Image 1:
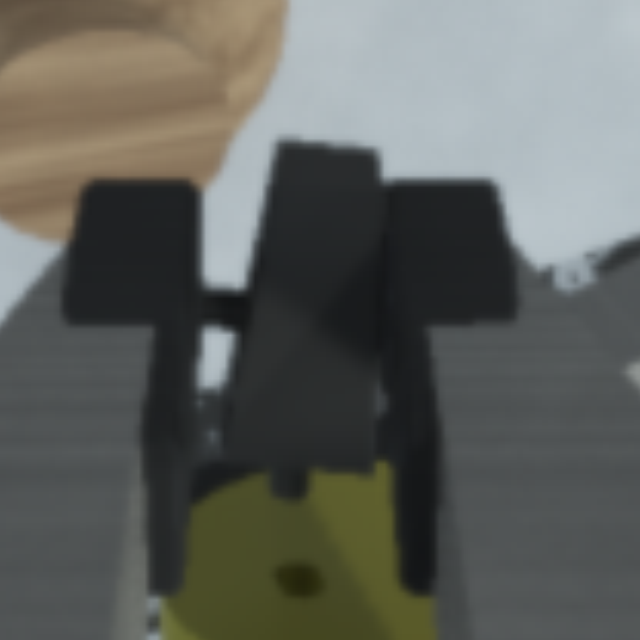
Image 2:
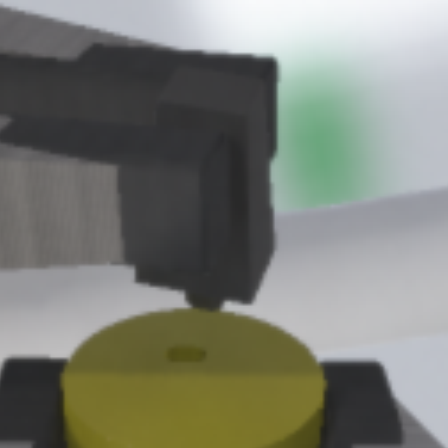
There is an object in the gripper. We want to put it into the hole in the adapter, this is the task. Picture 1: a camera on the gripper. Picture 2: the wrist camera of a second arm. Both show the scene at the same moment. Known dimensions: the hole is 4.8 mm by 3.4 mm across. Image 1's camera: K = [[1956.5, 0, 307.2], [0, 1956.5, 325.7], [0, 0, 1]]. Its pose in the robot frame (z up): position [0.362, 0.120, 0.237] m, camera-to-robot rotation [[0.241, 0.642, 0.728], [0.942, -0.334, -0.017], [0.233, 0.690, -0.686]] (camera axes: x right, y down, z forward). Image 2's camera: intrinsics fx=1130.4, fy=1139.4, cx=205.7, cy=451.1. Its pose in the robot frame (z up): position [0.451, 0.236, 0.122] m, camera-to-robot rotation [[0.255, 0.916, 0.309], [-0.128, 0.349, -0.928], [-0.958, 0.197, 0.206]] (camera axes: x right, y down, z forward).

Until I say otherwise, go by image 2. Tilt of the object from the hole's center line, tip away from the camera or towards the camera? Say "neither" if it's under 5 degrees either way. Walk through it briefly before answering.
If it were straight, the object would be seen about 60° from end-on
It's seen about 52° from end-on
Its rear end leans 60 - 52 = 8° towards the camera, so its tip points away from the camera
Answer: away
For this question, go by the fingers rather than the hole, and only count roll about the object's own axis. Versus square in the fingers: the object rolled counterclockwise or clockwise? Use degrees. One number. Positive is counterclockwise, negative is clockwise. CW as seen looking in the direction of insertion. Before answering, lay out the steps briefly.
Across its tip, its midline runs from (186, 298) to (224, 305)
Square in the fingers, that would run from (186, 298) to (224, 305)
So it's rolled about 0°
Answer: 0
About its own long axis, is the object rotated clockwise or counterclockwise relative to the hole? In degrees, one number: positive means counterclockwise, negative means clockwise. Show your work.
Across its tip, its midline runs from (186, 298) to (224, 305)
Matched to the hole, that would run from (185, 301) to (224, 301)
So it's rolled about 18° clockwise
Answer: -18
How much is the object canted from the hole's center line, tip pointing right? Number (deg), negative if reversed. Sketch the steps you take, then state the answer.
Tip at (205, 301)
20 mm back along its center line: (209, 140)
If it were straight, that would be at (208, 128)
The difference has a component of 0.9 px right
At about 9.97 px/mm, that's 0.9 / 9.97 = 0.1 mm
Its rear end leans asin(0.1 / 20) = 0° that way
Answer: 0
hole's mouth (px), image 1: (299, 579)
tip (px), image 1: (288, 486)
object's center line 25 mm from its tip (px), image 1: (328, 170)
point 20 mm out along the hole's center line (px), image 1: (295, 342)
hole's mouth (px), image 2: (185, 354)
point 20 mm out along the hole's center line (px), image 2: (186, 192)
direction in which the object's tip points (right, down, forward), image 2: [-0.02, 0.70, 0.71]
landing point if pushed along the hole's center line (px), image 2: (204, 354)
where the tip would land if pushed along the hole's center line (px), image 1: (290, 564)
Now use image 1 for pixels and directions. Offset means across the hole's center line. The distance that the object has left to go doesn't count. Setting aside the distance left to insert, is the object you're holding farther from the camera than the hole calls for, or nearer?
Farther
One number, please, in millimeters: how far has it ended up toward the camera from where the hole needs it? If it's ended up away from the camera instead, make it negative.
-2.1 mm
